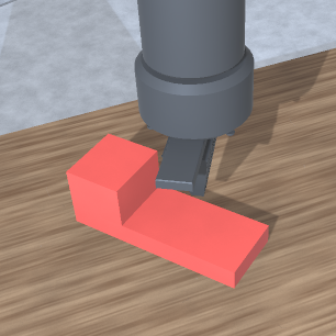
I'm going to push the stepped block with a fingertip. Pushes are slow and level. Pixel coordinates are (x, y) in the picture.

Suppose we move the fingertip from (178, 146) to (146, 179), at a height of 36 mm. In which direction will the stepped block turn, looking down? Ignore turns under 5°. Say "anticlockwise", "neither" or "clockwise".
neither
